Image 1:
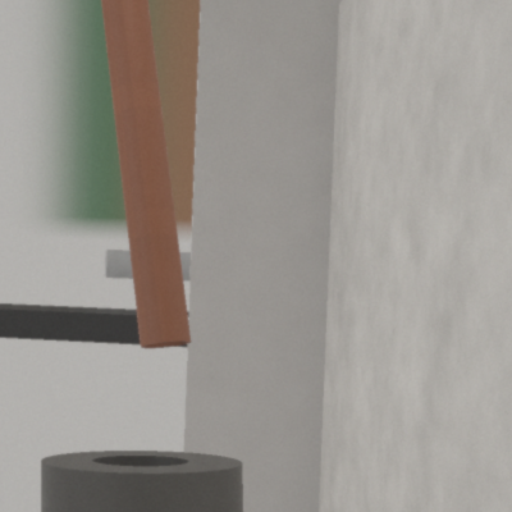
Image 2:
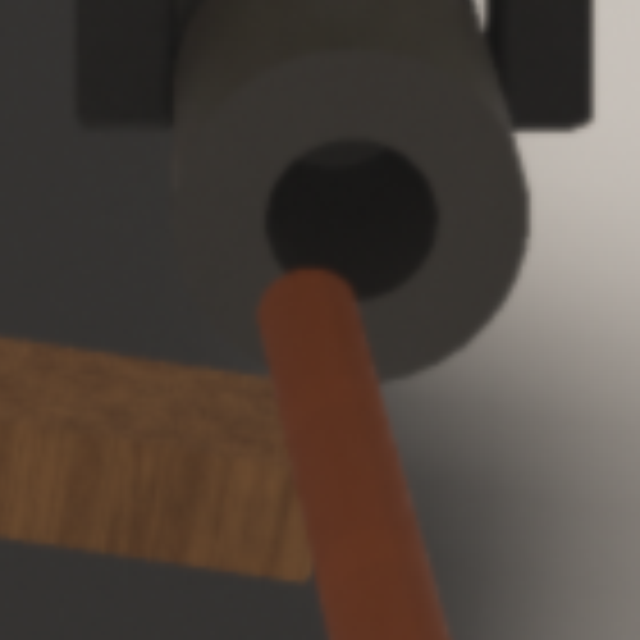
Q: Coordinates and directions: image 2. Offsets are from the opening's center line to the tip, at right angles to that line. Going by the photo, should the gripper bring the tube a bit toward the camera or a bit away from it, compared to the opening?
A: A bit toward the camera, 1 mm.
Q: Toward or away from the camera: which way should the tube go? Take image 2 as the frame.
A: Toward the camera
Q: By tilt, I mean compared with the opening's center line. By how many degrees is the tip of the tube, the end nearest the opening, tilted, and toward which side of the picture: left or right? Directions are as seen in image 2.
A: 4° to the left
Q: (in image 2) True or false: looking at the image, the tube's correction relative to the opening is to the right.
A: True
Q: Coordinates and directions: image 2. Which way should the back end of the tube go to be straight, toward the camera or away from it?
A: Toward the camera, by 7°.
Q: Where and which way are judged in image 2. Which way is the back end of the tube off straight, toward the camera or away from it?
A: Away from the camera, by 7°.
